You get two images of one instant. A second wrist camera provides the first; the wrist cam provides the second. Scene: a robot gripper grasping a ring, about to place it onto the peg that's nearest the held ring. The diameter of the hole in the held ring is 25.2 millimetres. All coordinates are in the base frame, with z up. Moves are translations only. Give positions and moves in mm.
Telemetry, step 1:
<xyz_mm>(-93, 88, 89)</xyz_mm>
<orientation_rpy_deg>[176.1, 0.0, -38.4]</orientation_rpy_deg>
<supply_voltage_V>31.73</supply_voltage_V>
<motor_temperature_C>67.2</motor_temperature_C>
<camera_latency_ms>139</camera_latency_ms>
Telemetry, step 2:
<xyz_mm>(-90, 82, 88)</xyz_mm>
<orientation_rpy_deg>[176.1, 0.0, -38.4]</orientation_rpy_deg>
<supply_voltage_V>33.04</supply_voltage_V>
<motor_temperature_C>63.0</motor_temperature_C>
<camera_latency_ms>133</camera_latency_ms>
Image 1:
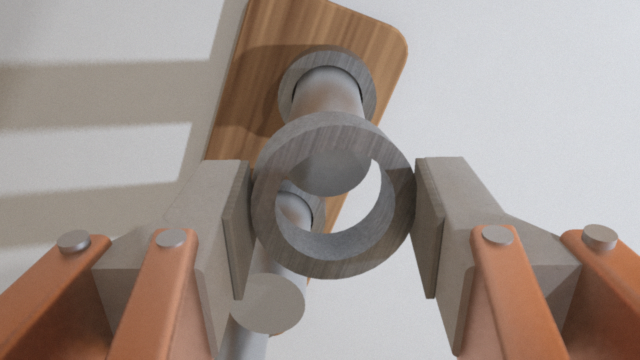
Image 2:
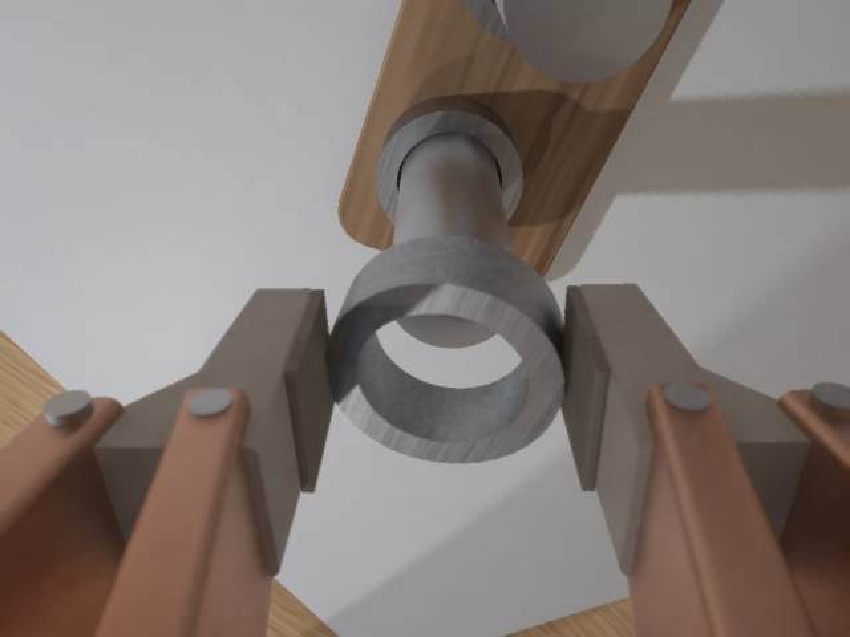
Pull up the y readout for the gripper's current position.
82 mm
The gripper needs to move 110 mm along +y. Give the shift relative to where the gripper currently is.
(0, 110, 0)
